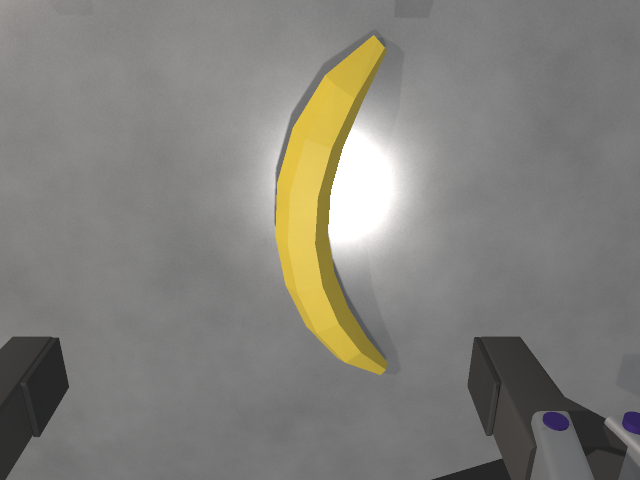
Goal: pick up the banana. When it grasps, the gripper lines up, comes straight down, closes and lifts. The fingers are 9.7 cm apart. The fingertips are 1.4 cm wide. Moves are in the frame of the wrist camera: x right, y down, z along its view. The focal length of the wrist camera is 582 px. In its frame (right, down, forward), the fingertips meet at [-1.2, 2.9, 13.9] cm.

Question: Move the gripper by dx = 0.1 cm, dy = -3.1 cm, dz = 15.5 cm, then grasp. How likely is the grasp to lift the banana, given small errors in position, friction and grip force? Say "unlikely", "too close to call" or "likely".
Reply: likely

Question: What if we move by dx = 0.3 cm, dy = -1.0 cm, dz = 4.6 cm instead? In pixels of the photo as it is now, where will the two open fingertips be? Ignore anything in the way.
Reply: [137, 300] and [441, 300]

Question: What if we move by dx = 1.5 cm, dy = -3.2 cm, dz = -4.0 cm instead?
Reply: [50, 221] and [619, 222]

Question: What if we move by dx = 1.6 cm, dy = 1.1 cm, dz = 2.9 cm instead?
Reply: [165, 378] and [500, 377]

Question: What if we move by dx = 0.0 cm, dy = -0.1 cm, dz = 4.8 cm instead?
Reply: [130, 327] and [431, 327]

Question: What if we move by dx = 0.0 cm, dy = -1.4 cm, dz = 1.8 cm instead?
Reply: [93, 295] and [453, 295]

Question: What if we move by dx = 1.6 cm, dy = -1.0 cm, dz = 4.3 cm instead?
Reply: [176, 300] and [485, 300]

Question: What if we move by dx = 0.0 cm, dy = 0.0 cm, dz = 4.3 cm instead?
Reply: [124, 333] and [435, 333]
